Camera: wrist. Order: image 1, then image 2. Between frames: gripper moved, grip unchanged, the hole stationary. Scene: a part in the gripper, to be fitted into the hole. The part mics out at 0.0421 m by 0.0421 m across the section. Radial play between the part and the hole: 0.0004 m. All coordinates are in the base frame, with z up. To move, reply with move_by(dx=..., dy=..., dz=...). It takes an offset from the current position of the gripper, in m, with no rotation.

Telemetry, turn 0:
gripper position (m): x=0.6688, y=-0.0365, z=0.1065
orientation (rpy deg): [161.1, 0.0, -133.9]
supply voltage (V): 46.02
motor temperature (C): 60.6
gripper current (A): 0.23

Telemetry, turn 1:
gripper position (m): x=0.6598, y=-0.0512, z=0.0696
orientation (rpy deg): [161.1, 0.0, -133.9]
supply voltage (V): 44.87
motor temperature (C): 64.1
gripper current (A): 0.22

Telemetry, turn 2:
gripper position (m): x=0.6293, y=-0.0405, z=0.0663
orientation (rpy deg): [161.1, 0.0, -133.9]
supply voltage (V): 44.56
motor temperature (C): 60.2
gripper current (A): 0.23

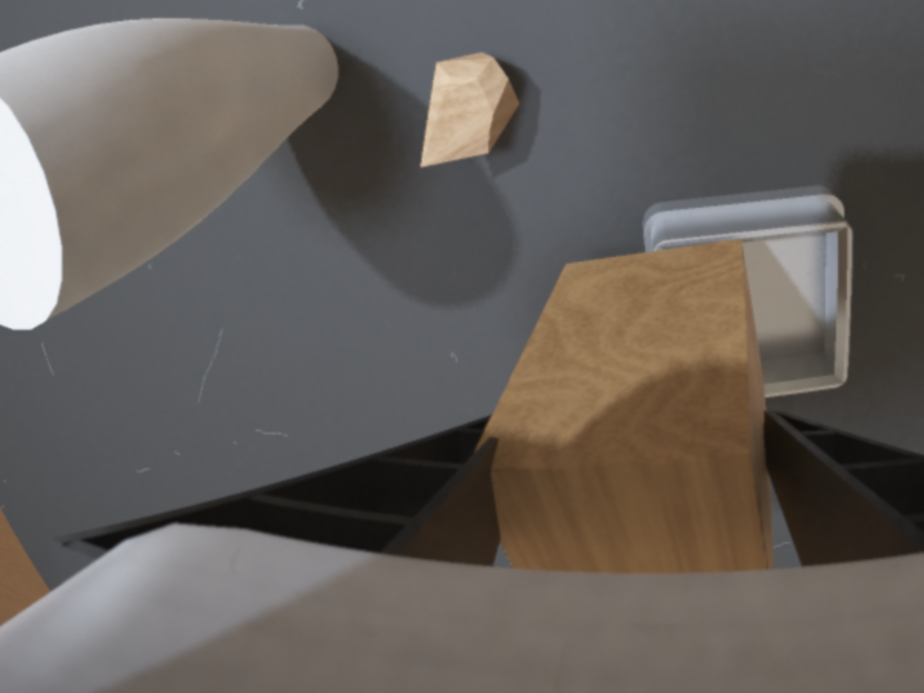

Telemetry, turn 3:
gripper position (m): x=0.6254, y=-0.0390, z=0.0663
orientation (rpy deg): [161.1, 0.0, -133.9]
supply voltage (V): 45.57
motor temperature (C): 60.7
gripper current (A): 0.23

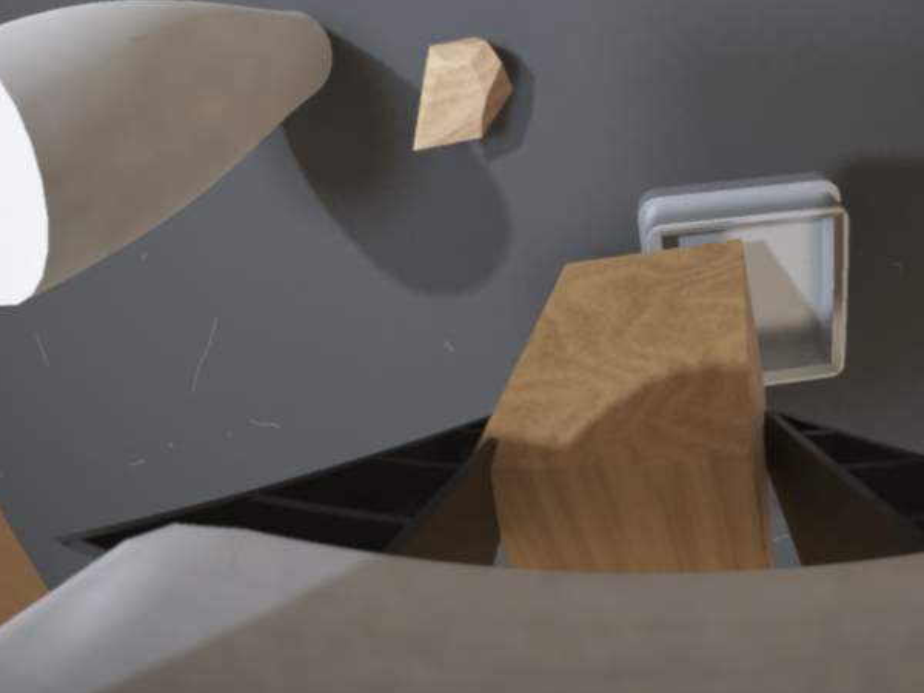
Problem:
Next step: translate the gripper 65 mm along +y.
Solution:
move_by(dx=0.0000, dy=0.0650, dz=0.0000)
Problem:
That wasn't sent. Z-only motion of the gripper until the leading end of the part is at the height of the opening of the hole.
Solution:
move_by(dx=0.0000, dy=0.0000, dz=-0.0042)
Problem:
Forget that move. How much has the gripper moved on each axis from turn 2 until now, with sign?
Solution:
x=-0.0039, y=0.0015, z=0.0000
